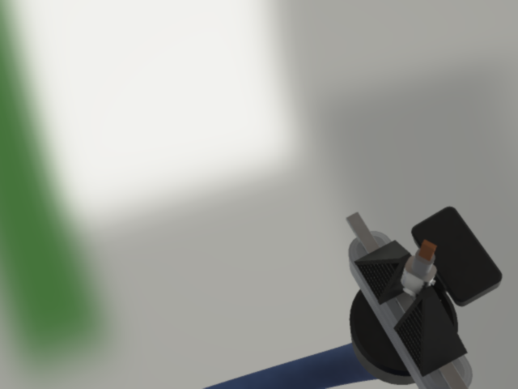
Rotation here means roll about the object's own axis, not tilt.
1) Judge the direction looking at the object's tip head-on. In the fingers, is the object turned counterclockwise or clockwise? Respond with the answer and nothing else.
Counterclockwise
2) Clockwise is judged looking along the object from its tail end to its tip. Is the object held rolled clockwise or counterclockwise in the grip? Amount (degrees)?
30.2 degrees clockwise
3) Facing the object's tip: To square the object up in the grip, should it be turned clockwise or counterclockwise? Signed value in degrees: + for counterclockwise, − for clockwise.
-30.2
